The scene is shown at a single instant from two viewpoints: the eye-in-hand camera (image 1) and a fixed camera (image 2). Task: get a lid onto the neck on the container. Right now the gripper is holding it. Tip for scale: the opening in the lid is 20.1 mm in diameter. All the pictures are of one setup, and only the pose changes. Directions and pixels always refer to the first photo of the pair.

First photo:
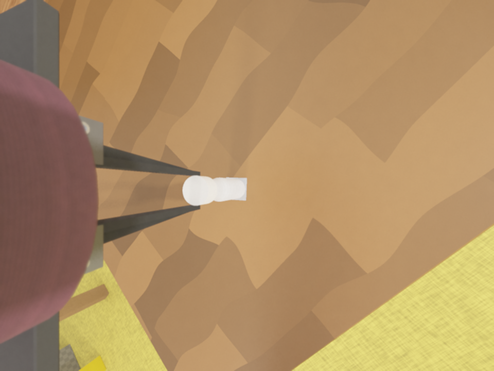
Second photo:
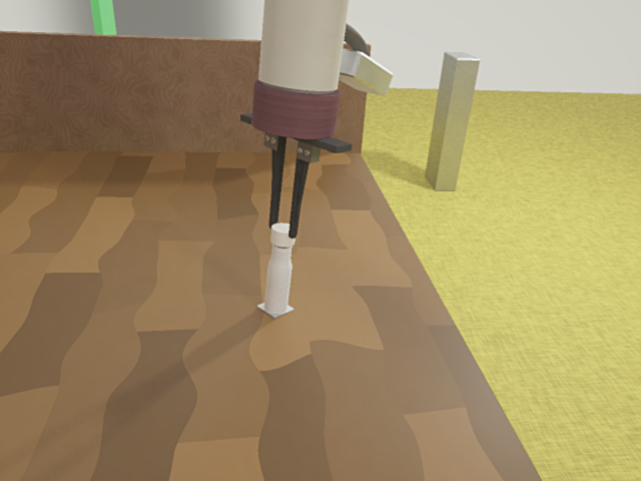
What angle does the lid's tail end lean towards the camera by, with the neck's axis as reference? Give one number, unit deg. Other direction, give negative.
0

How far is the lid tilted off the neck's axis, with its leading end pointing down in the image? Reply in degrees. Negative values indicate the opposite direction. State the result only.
0

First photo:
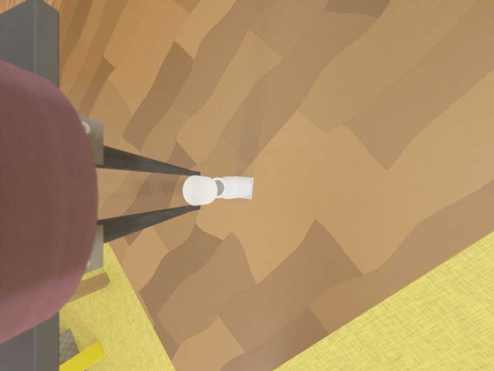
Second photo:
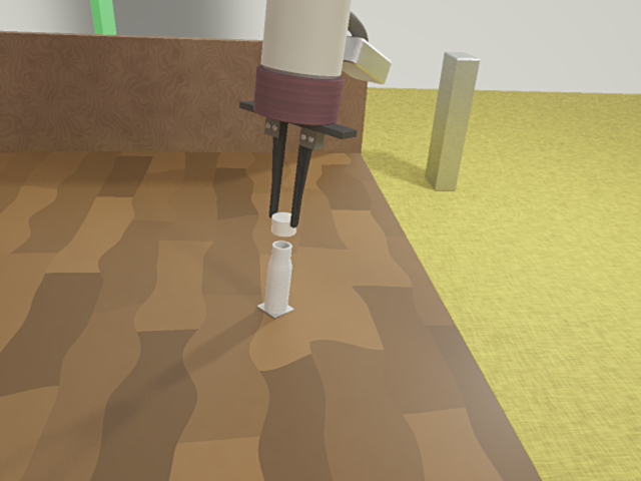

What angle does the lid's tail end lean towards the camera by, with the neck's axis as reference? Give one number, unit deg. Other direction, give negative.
-2

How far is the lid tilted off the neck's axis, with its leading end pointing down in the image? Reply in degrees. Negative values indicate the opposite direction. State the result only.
1

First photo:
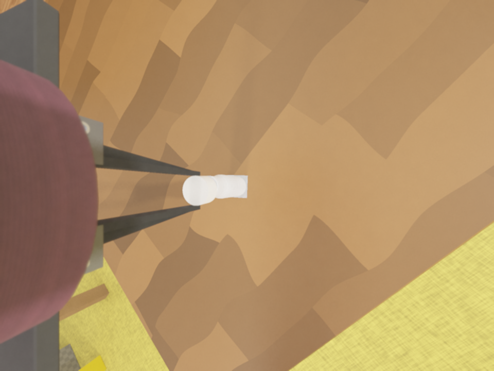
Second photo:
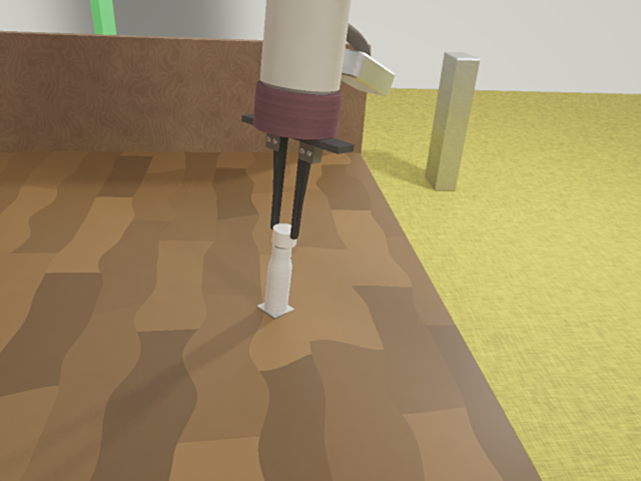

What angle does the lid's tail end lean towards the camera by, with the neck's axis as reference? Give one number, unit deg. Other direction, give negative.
0

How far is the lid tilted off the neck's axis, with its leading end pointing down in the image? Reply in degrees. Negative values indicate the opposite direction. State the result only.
-3

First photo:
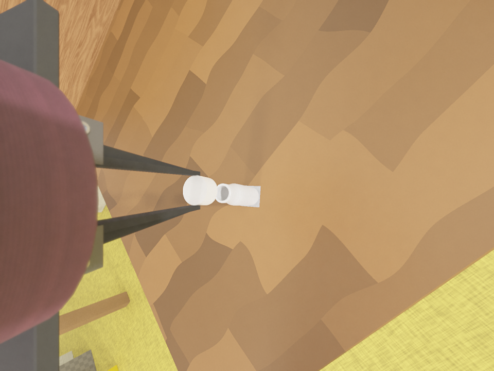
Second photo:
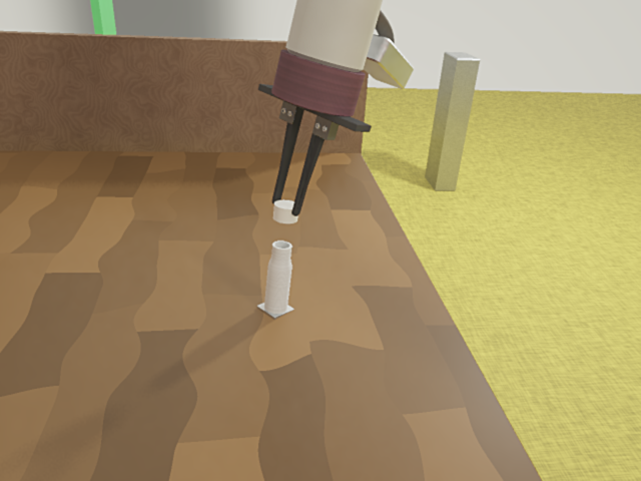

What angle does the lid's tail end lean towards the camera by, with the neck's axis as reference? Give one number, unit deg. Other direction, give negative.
0

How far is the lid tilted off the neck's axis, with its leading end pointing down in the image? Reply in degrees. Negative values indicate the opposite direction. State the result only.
0

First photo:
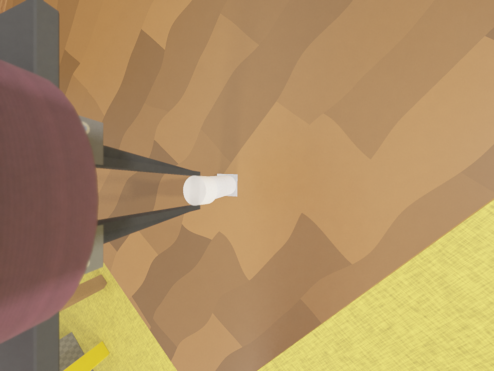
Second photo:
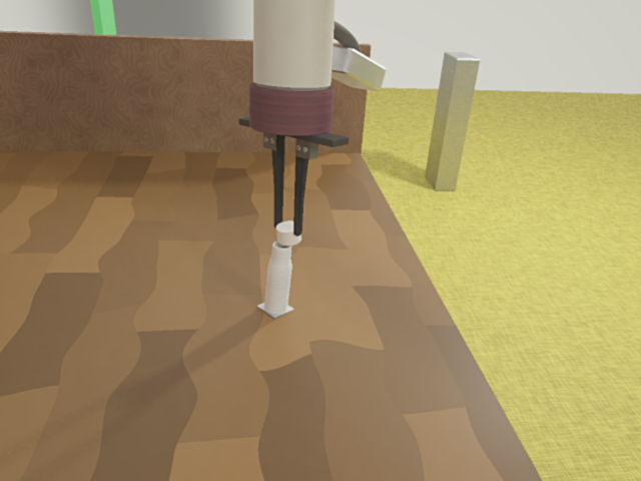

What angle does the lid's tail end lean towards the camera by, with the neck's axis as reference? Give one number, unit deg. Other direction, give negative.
-10

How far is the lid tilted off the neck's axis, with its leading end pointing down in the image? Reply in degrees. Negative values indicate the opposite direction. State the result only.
6
